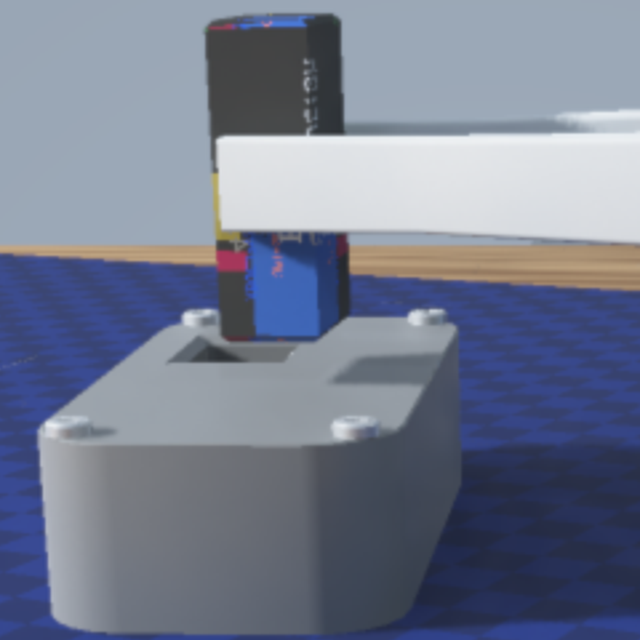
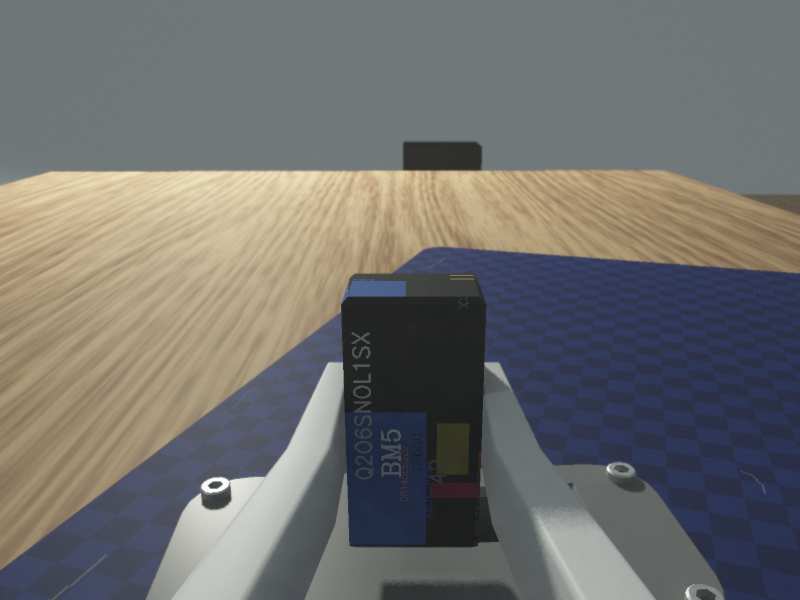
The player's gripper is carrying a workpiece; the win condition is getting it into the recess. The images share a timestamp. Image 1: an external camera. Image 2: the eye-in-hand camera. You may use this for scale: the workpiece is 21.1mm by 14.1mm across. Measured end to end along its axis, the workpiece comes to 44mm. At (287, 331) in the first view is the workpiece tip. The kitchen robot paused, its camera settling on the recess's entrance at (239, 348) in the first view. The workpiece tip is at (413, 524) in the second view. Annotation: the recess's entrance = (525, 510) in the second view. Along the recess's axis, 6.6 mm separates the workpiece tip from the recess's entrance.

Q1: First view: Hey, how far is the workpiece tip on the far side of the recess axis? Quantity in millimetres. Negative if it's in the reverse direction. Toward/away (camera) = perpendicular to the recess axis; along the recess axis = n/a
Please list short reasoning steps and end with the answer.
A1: The first view: tip at (287, 331), recess at (239, 348)
The second view: tip at (413, 524), recess at (525, 510)
Let g be the gap along the axis, d the offset away from the first view's camera, and s the offset to the right in the first view
s ≈ 7.3 mm
In the first view it looks 2.2 mm out along the axis: 0.98 g + 0.17 d = 2.2
In the second view it looks -18.9 mm across the axis (right is positive): 0.9 d + 0.43 s = -18.9
Solving: g = 6.5 mm, d = -24.5 mm
So: -24.5
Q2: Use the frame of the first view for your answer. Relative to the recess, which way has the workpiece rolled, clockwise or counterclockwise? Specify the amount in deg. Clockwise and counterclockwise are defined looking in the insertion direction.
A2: 4° clockwise
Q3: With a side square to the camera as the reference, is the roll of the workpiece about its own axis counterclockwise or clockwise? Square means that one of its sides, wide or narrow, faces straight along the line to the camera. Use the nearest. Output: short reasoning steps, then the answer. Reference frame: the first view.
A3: Across its tip, its midline runs from (246, 330) to (329, 331)
Square to the camera, that would run from (245, 332) to (330, 329)
So it's rolled about 14° clockwise
So: Clockwise
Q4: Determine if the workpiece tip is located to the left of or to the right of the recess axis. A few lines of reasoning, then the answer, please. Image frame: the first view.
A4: Tip at (287, 331), recess at (239, 348)
Gap along the axis ≈ 6.6 mm
Pushed straight in, it lands at (289, 376)
Its miss has a component of 48.9 px right
Scale that way ≈ 6.73 px/mm
Offset = 48.9 / 6.73 = 7.3 mm
So: Right
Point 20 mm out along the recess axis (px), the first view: (233, 217)
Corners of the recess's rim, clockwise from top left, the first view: (177, 361), (206, 336), (298, 335), (274, 361)
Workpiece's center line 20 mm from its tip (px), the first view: (281, 189)
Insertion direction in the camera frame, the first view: [0.02, 0.95, 0.30]
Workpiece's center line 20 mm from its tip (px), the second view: (413, 421)
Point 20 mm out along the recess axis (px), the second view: (530, 419)
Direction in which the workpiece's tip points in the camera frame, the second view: [0.00, 0.95, 0.31]
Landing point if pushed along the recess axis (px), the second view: (413, 555)
